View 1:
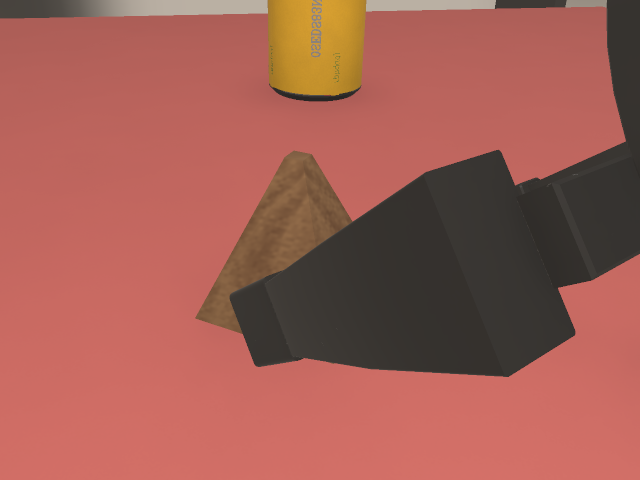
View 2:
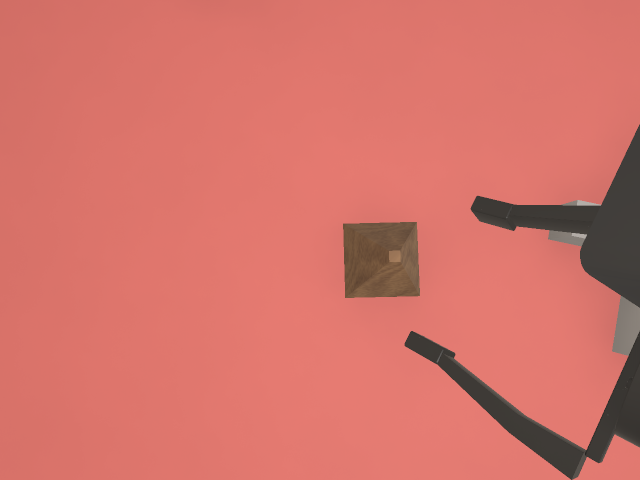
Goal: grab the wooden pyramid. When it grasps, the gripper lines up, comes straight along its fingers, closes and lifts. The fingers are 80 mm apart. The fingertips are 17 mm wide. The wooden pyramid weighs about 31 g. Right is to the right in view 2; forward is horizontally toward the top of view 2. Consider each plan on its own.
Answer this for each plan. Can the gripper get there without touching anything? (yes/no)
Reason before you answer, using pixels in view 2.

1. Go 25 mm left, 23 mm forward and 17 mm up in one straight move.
Path of the gripper's tip: (446, 273) to (411, 233)
Height above the table: 28 mm to 45 mm
Nothing is in the way.
Answer: yes

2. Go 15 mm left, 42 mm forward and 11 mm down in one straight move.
Path of the gripper's tip: (446, 273) to (416, 208)
Height above the table: 28 mm to 18 mm
After 33 mm, a finger hits the wooden pyramid at (403, 287).
Answer: no
